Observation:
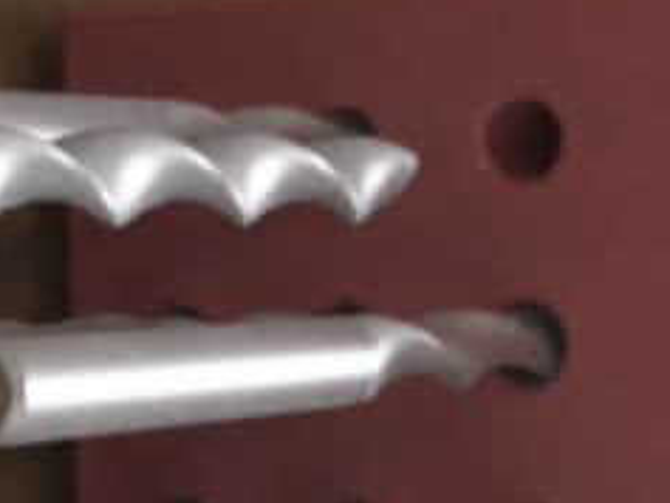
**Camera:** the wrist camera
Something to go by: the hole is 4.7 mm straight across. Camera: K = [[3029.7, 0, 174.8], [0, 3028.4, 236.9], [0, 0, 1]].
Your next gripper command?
Shift the held cutter 2 mm up in the image. Then push it straight in.
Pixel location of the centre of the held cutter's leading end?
(384, 180)
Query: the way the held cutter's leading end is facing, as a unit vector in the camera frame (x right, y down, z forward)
[0.53, -0.01, 0.85]
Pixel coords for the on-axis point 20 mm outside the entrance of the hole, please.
(344, 132)
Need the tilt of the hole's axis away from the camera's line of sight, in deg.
25.4
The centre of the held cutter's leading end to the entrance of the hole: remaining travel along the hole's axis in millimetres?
16 mm
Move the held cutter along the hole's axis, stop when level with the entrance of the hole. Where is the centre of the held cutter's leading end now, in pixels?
(523, 182)
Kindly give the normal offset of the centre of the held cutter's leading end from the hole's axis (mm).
2
